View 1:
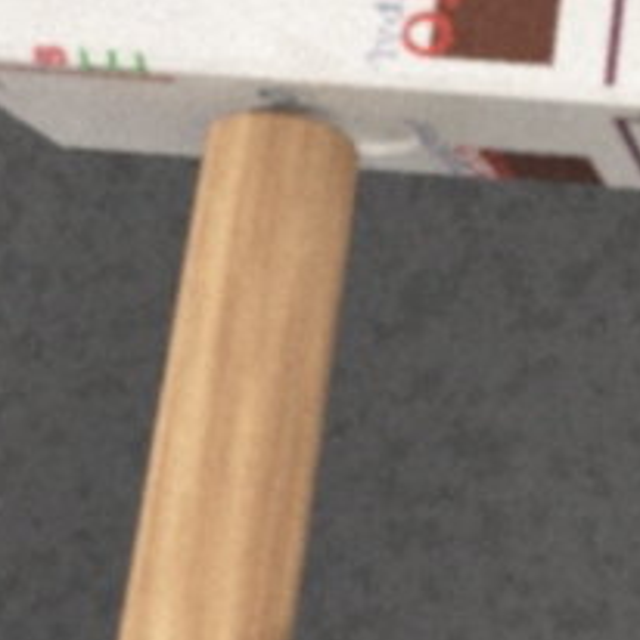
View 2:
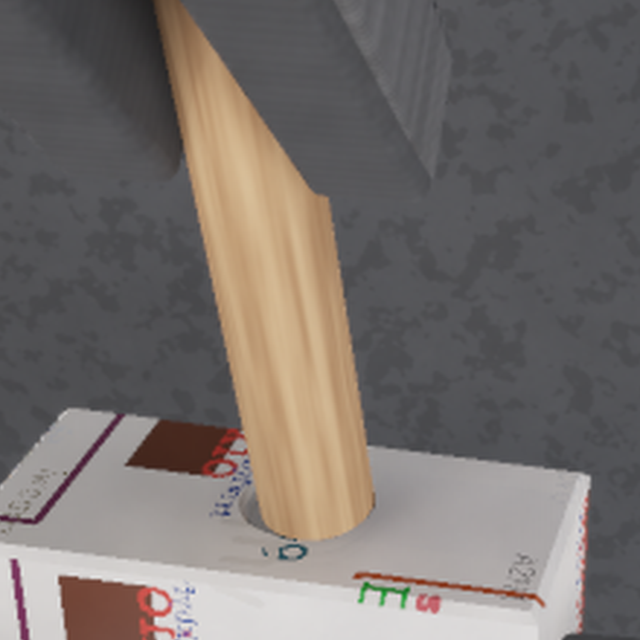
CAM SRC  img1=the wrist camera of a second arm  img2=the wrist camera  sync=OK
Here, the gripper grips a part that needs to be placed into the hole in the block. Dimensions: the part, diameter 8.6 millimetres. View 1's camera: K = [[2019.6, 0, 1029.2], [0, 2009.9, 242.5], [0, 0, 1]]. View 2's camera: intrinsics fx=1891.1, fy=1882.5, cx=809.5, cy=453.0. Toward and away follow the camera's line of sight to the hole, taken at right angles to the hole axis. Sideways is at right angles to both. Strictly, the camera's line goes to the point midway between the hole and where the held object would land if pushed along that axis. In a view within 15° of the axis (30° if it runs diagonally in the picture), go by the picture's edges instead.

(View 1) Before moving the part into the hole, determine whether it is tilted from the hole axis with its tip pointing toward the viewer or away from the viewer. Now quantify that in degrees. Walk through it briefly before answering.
If it were straight, the part would be seen about 76° from end-on
It's seen about 66° from end-on
Its tail end leans 76 - 66 = 10° toward the viewer, so its tip points away from the viewer
=> away, 10°
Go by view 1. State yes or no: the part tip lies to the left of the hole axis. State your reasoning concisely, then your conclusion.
Tip at (285, 138), hole at (331, 130)
Gap along the axis ≈ 1.4 mm
Pushed straight in, it lands at (289, 116)
Its miss has a component of 44.1 px to the left
Scale that way ≈ 17.62 px/mm
Offset = 44.1 / 17.62 = 2.5 mm
=> yes
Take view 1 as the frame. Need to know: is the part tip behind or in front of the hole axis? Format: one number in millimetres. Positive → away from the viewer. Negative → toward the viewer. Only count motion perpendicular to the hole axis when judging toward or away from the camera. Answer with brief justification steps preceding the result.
View 1: tip at (285, 138), hole at (331, 130)
View 2: tip at (318, 507), hole at (307, 500)
Let g be the gap along the axis, d the offset away from view 1's camera, and s the offset to the right in view 1
s ≈ -2.5 mm
In view 1 it looks 0.9 mm out along the axis: 0.97 g + 0.24 d = 0.9
In view 2 it looks 0.8 mm across the axis (right is positive): 0.6 d - 0.8 s = 0.8
Solving: g = 1.4 mm, d = -2.0 mm
=> -2.0
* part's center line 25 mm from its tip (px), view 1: (220, 549)
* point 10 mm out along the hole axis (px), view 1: (308, 290)
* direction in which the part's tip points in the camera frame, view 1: [0.00, -0.93, 0.38]
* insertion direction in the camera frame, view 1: [0.06, -0.97, 0.22]
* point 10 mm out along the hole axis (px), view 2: (302, 391)
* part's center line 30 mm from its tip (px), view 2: (258, 176)
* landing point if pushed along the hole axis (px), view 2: (319, 522)
